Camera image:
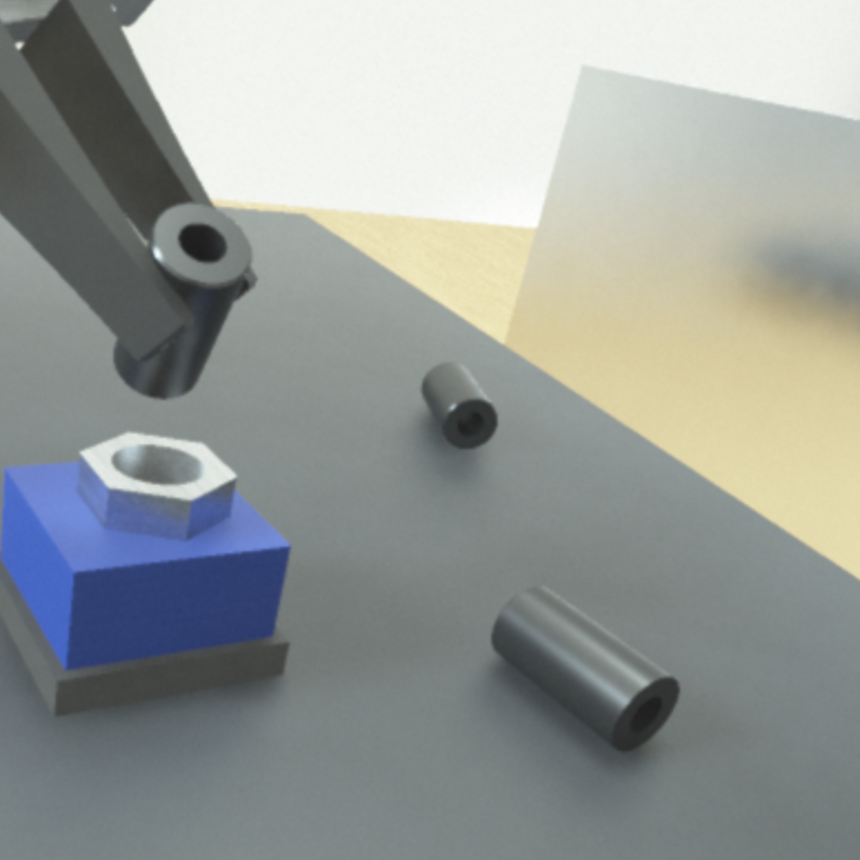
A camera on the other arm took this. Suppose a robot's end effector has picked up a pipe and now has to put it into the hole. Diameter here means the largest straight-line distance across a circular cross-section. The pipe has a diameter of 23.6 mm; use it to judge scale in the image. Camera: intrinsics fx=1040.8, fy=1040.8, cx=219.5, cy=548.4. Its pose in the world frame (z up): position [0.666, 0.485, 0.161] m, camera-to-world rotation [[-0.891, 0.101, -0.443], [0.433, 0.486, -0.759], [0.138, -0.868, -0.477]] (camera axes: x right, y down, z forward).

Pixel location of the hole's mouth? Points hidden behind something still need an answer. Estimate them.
[158, 464]
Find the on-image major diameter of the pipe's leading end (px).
91 px
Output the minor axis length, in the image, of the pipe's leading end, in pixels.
72 px
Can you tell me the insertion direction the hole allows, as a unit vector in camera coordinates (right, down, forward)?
[-0.14, 0.87, 0.48]
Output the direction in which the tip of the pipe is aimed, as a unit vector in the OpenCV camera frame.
[-0.27, 0.42, 0.87]
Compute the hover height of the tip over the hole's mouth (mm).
21.8 mm
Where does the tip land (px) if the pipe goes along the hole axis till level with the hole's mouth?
[148, 437]
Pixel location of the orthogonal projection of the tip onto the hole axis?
[168, 384]
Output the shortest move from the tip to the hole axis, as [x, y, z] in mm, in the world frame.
[3.9, 16.2, 0.0]
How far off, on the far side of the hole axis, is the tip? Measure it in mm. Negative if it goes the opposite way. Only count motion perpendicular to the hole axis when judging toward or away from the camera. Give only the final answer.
+16.3
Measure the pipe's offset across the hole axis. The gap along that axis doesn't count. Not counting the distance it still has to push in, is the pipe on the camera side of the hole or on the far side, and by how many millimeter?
On the far side, 16.3 mm.
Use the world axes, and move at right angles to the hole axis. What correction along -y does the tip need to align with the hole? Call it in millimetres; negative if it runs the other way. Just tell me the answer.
-16.2
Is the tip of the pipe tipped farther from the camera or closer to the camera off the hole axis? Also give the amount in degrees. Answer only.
Farther, 34.6 degrees
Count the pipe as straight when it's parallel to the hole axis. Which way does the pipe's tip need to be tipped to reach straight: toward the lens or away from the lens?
Toward the lens, by 34.6°.
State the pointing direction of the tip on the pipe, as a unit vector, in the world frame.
[-0.10, -0.57, -0.81]
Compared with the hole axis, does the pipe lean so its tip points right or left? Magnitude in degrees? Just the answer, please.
Left, 9.0 degrees
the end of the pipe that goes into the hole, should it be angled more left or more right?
right
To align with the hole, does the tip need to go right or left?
Right
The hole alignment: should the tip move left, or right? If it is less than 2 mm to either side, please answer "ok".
Right
